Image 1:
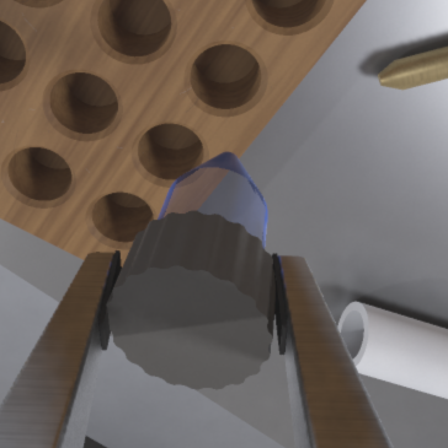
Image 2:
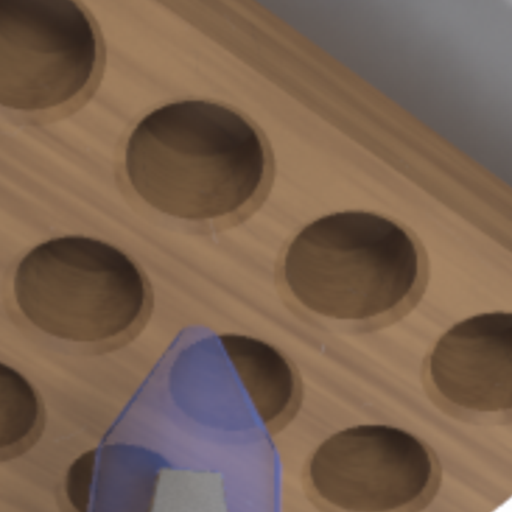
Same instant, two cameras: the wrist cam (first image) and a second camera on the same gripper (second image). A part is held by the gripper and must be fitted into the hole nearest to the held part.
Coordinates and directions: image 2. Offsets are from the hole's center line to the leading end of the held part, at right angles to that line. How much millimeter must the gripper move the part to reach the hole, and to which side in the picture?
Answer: 3 mm to the left
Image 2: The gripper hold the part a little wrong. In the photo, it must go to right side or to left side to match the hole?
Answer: Left side
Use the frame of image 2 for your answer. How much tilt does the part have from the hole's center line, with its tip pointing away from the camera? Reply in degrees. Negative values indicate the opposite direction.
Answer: -8
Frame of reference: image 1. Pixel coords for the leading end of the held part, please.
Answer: [227, 161]
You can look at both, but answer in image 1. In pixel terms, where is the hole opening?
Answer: [225, 80]
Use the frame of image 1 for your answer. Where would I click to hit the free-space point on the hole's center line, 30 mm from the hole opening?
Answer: [227, 123]
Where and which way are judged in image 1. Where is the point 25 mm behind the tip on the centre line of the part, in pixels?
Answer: [213, 222]
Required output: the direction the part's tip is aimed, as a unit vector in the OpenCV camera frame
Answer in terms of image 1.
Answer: [0.19, -0.42, 0.89]
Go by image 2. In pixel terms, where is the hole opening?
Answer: [193, 167]
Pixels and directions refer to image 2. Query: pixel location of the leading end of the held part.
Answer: [197, 339]
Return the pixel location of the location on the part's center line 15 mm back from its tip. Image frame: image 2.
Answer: [191, 426]
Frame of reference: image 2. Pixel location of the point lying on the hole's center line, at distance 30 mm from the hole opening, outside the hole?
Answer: [183, 272]
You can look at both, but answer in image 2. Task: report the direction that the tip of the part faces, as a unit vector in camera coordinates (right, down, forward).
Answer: [0.04, -0.61, 0.79]
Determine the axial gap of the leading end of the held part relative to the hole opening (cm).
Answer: 4.5
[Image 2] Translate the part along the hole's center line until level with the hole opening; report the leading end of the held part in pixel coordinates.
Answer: [210, 169]
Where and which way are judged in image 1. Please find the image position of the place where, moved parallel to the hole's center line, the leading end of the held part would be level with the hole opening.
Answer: [225, 87]
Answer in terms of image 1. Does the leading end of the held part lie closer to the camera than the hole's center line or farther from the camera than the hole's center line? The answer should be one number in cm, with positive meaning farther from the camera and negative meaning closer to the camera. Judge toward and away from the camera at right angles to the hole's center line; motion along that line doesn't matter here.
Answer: +0.3
